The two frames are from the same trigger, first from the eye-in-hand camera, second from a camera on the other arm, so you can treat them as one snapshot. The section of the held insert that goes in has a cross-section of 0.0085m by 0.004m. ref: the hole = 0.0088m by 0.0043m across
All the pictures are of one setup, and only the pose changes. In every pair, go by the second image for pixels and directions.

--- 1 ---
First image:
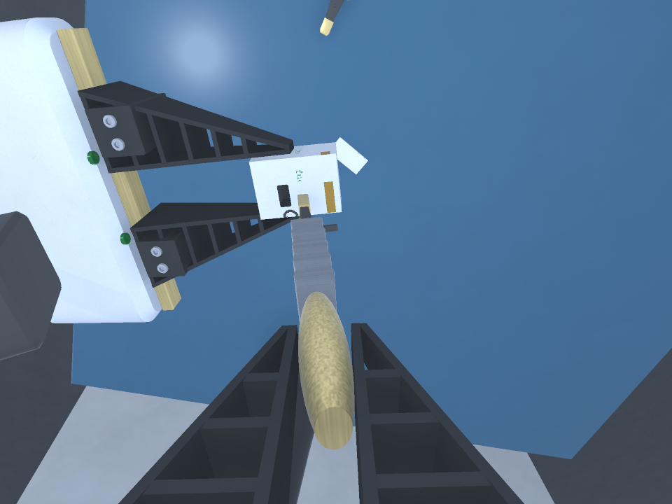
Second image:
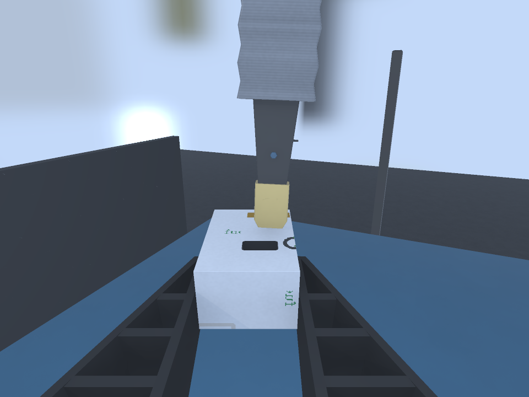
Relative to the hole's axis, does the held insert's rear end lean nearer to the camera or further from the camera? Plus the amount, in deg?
6.5 degrees further
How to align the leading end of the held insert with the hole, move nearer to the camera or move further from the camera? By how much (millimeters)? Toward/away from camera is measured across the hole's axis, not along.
7 mm nearer
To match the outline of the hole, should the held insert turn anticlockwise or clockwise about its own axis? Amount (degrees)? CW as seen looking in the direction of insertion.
2.6 degrees anticlockwise
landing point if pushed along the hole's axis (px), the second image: (270, 231)

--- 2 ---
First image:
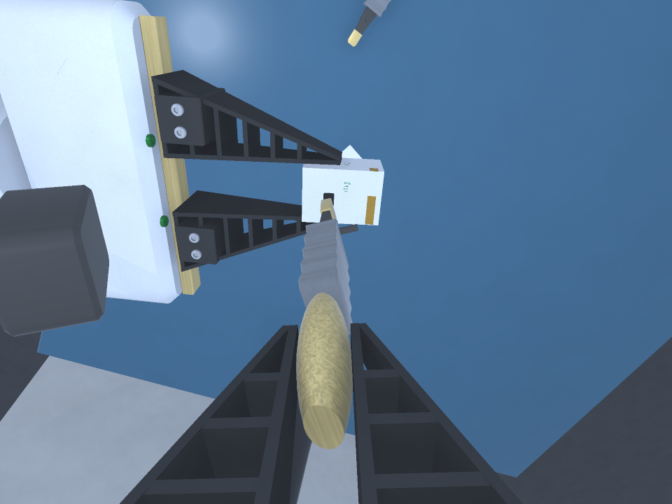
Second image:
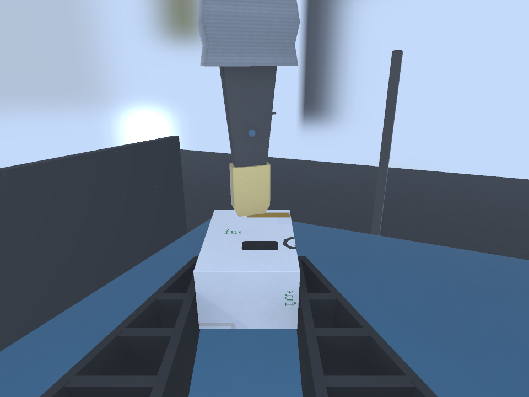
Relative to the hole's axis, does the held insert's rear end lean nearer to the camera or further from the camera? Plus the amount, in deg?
0.0 degrees
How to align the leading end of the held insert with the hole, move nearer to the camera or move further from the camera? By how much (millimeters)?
0 mm
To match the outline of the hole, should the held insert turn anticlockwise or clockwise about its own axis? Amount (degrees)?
16.8 degrees clockwise
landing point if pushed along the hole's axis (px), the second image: (251, 245)

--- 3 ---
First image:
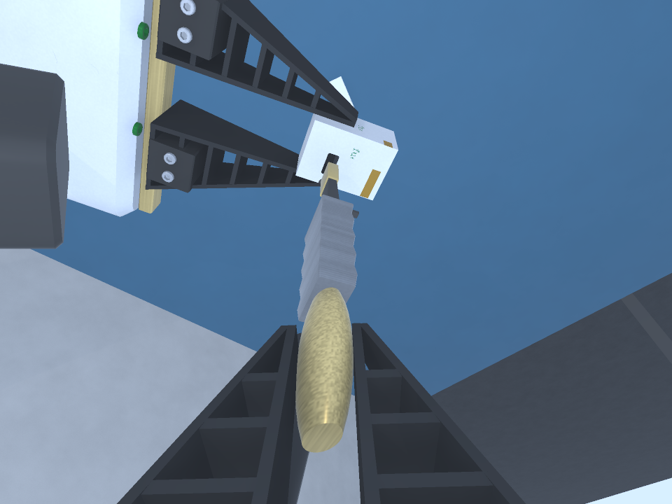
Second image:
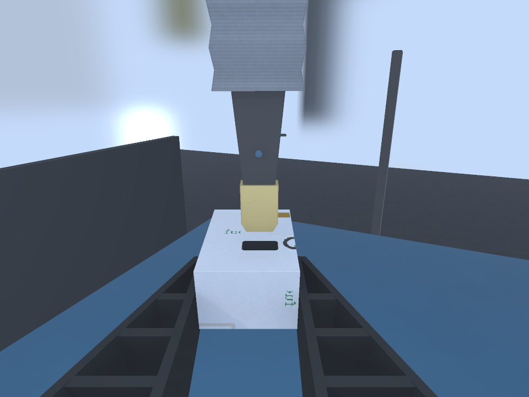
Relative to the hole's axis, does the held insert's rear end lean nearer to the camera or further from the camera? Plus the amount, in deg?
0.2 degrees further
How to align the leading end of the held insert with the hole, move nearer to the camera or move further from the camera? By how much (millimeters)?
0 mm
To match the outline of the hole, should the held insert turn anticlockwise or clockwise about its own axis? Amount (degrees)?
0.0 degrees
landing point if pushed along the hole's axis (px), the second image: (259, 245)

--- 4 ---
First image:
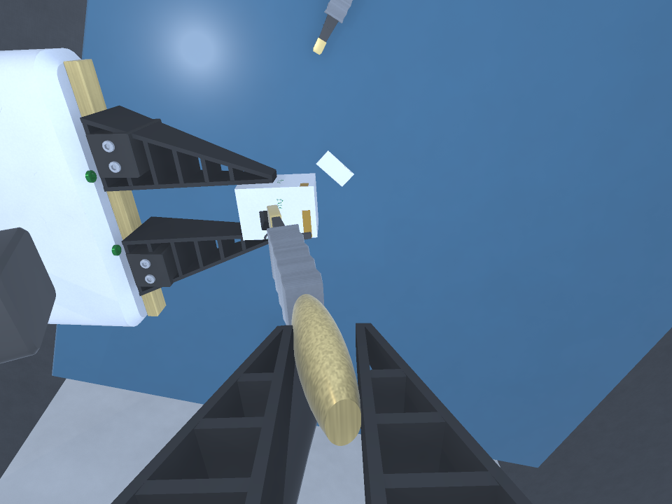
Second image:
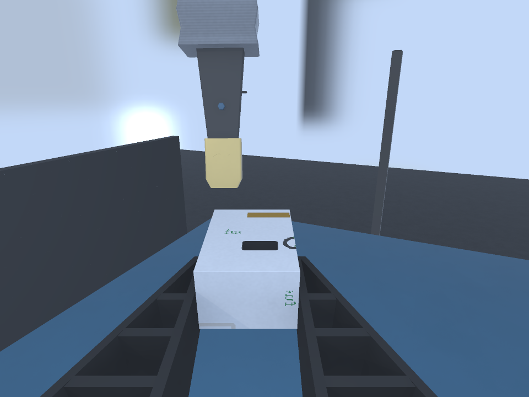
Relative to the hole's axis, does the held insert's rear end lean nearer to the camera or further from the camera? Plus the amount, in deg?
14.7 degrees further
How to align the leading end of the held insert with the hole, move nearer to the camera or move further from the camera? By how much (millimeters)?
6 mm nearer
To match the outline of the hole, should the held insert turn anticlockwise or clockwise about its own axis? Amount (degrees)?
0.4 degrees anticlockwise
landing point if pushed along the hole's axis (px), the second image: (227, 234)

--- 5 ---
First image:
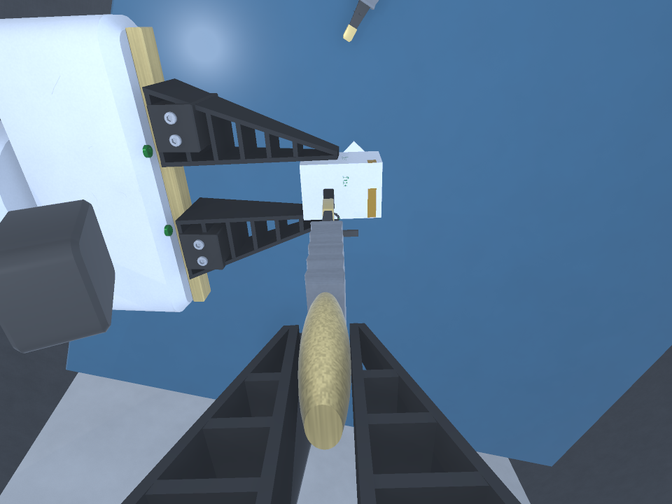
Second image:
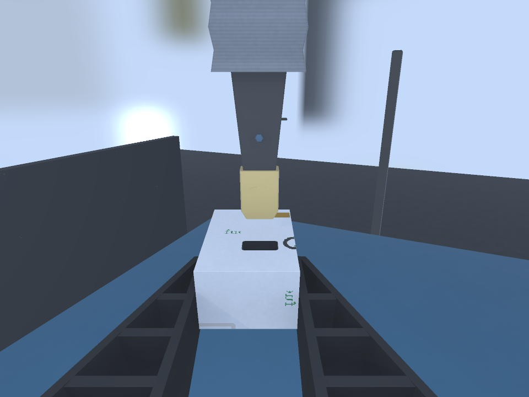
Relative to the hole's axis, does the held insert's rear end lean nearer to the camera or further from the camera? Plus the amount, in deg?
0.0 degrees
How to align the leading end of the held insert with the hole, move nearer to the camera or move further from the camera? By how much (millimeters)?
0 mm
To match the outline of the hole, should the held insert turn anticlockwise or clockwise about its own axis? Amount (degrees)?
0.0 degrees
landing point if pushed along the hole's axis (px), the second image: (260, 245)

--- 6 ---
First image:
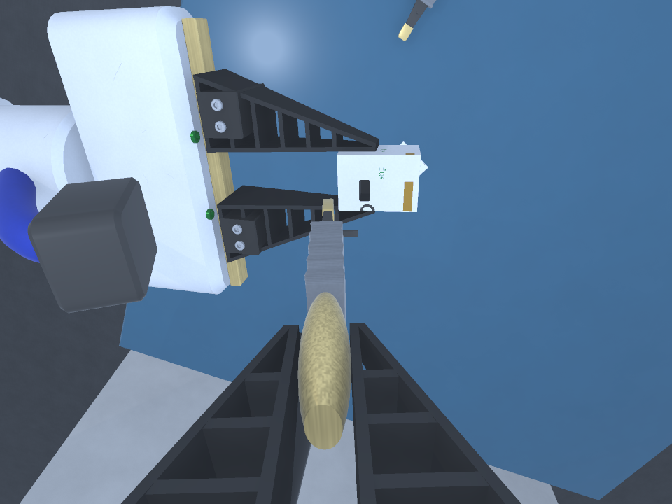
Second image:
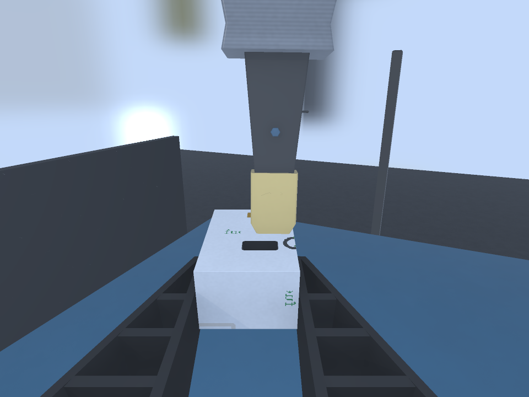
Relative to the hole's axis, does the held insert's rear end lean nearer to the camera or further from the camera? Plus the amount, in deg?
7.8 degrees further
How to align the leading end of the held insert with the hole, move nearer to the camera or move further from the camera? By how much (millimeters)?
13 mm further
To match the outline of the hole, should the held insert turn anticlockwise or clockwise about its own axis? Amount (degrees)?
0.0 degrees
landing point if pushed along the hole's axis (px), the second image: (272, 278)
